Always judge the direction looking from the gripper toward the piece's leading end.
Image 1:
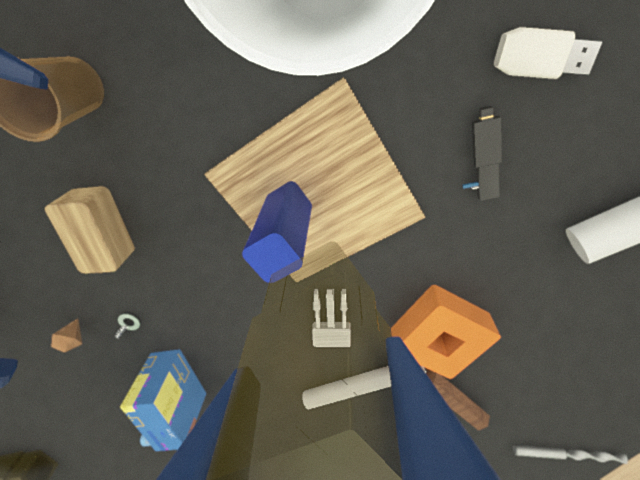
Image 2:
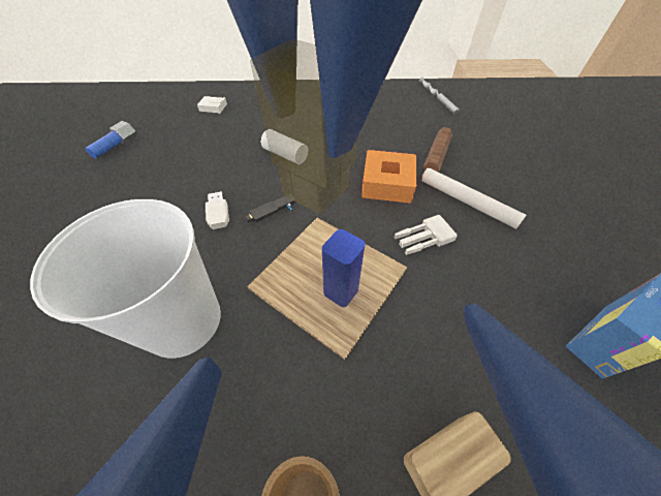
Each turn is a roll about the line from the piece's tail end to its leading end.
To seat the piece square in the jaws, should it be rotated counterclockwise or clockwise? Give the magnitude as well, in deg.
Clockwise, 15 degrees
